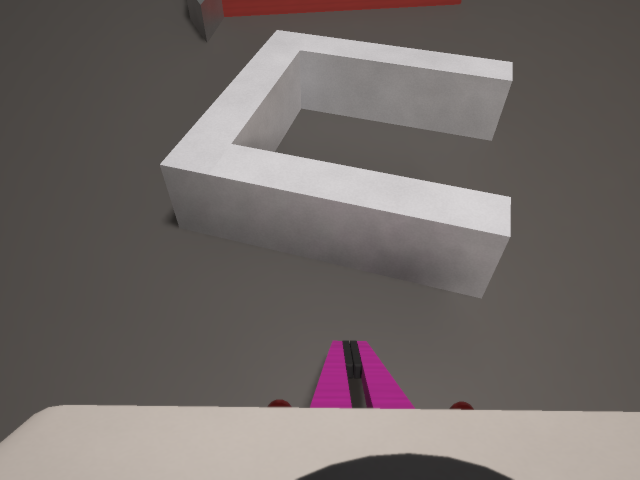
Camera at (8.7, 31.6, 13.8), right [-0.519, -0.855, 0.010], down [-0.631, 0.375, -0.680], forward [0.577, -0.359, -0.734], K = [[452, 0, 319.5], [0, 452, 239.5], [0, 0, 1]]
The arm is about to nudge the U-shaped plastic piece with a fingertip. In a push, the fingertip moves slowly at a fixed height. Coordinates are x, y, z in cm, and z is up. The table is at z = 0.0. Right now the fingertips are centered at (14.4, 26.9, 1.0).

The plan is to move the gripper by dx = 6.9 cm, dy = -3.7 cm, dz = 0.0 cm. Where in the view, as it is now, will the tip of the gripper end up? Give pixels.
(331, 186)

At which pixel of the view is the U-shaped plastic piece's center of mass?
(331, 133)

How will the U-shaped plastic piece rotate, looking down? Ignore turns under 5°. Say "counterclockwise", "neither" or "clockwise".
neither

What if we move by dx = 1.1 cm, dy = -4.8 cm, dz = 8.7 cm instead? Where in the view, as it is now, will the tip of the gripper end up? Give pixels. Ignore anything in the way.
(518, 21)
